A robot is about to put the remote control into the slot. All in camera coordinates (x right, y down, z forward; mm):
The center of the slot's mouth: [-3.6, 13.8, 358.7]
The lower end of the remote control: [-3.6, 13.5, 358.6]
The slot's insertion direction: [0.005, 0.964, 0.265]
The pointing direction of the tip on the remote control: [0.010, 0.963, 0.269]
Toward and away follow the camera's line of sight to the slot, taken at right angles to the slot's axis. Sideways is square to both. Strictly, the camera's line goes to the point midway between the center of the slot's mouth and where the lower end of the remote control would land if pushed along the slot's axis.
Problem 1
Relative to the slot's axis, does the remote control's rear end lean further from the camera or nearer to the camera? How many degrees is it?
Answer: 0.2° nearer

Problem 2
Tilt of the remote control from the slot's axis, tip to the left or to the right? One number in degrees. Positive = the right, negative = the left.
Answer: 0.3

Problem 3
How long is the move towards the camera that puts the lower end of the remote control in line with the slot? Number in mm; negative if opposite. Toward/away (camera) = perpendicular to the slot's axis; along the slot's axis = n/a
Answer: 0.0
